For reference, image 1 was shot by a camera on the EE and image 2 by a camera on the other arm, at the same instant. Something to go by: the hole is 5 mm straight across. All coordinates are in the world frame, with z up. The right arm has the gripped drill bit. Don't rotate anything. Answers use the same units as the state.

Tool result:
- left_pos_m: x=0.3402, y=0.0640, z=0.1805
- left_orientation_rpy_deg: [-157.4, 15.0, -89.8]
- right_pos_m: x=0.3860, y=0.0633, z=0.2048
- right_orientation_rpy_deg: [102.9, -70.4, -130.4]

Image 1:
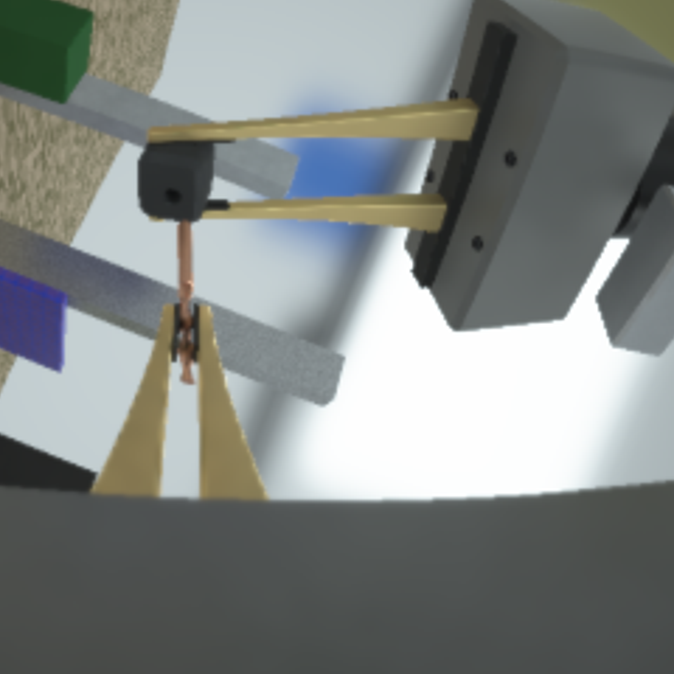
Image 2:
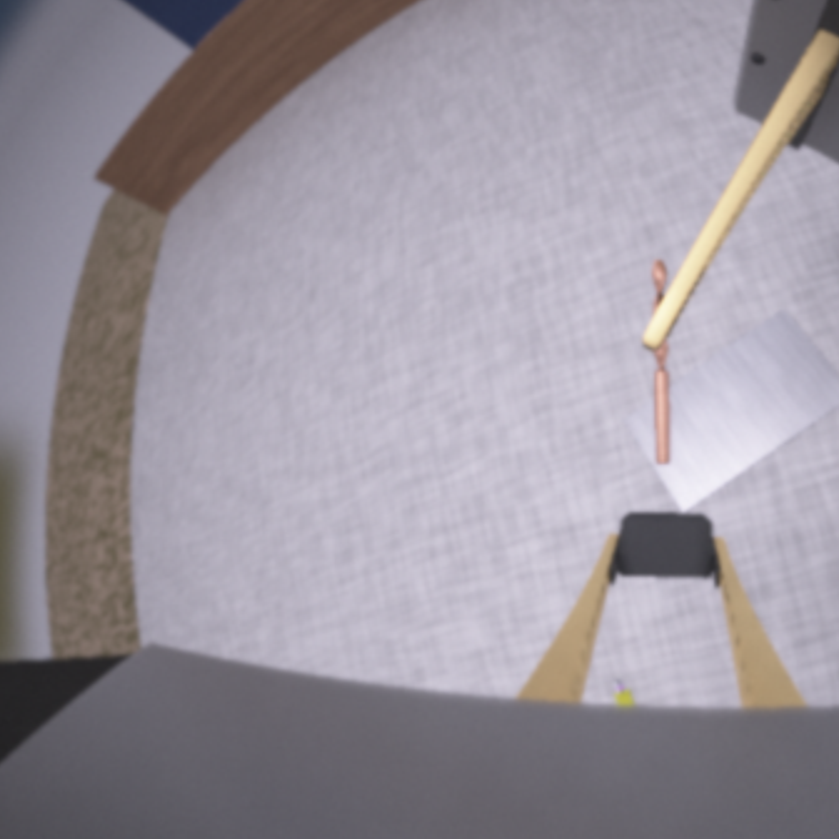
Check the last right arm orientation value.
[102.9, -70.4, -130.4]
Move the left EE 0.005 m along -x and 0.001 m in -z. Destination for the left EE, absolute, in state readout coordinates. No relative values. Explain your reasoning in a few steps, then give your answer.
Now at x=0.3402, y=0.0640, z=0.1805
Move by x=-0.0050, y=0.0000, z=-0.0010
x: 0.3402 - 0.0050 = 0.3352
y: 0.0640 + 0.0000 = 0.0640
z: 0.1805 - 0.0010 = 0.1795
Answer: x=0.3352, y=0.0640, z=0.1795
